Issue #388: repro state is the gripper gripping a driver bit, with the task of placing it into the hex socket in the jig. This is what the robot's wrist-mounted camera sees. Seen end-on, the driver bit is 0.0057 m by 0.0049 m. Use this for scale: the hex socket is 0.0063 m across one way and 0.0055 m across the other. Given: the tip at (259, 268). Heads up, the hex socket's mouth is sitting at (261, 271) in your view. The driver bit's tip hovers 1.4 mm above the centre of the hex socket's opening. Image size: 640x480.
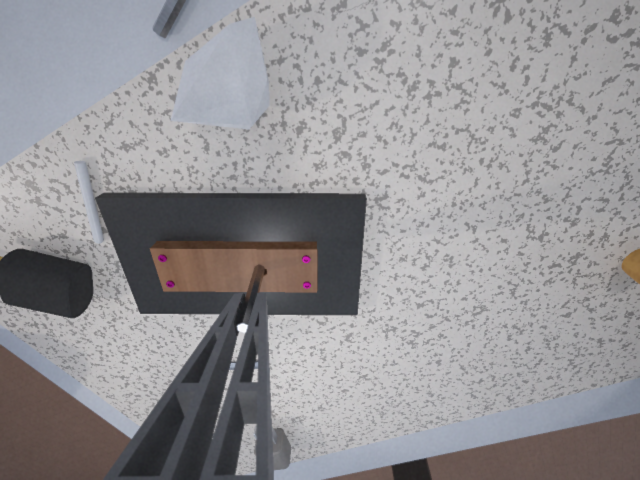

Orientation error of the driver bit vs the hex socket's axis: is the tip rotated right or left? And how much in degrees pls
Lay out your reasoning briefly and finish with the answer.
Tip at (259, 268)
30 mm back along its center line: (248, 307)
If it were straight, that would be at (247, 307)
The difference has a component of 1.6 px right
At about 2.32 px/mm, that's 1.6 / 2.32 = 0.7 mm
Its rear end leans asin(0.7 / 30) = 1° that way, so its tip points left
Answer: left, 1 degree
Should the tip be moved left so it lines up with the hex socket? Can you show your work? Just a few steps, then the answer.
Tip at (259, 268), hex socket at (261, 271)
Gap along the axis ≈ 1.4 mm
Pushed straight in, it lands at (260, 266)
Its miss has a component of 2.8 px left
Scale that way ≈ 1.91 px/mm
Offset = 2.8 / 1.91 = 1.5 mm
Answer: no
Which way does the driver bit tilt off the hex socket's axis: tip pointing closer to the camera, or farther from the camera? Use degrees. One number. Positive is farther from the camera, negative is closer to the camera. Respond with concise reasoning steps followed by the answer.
Tip at (259, 268)
30 mm back along its center line: (248, 307)
If it were straight, that would be at (247, 307)
The difference has a component of 0.4 px closer to the camera
At about 1.71 px/mm, that's 0.4 / 1.71 = 0.2 mm
Its rear end leans asin(0.2 / 30) = 0° that way
Answer: 0
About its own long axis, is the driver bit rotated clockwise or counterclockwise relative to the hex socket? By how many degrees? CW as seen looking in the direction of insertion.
Unclear from this view: somewhere between 6 degrees clockwise and 22 degrees counterclockwise. I'd look again from closer, or from another side.
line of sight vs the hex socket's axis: 37 degrees
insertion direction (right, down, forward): [0.01, -0.50, 0.87]
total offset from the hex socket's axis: 3.3 mm
